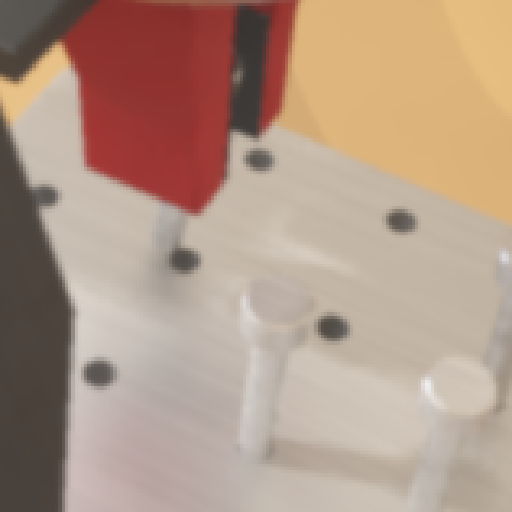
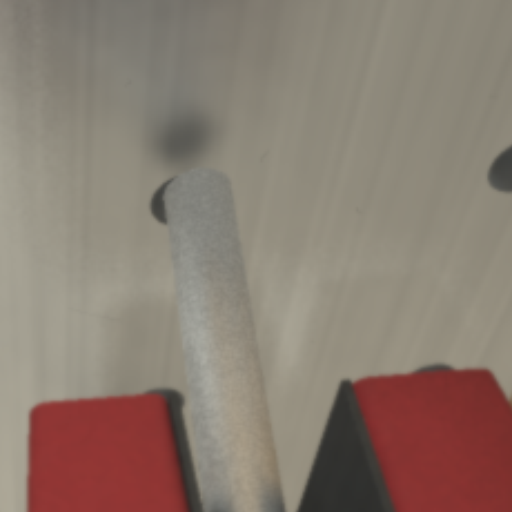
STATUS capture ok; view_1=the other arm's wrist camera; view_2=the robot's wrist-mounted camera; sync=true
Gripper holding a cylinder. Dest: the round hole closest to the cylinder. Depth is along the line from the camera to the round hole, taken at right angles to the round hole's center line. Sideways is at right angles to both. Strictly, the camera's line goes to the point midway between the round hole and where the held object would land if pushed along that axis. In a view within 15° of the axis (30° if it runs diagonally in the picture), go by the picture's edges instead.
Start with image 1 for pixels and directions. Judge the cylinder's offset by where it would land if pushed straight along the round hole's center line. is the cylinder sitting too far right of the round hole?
no

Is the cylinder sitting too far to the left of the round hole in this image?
Yes

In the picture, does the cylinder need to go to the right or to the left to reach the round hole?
It needs to go to the right.

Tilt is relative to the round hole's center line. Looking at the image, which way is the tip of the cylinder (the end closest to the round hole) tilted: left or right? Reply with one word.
left

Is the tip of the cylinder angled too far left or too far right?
Too far left

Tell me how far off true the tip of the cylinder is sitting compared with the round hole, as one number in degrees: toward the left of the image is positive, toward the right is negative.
5°

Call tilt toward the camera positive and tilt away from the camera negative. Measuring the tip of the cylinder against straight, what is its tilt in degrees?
-5°

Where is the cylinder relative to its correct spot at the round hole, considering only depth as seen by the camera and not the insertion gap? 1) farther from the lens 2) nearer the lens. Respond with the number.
1

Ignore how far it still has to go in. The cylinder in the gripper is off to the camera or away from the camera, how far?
Away from the camera, 1.9 mm.

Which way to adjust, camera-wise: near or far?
Near.
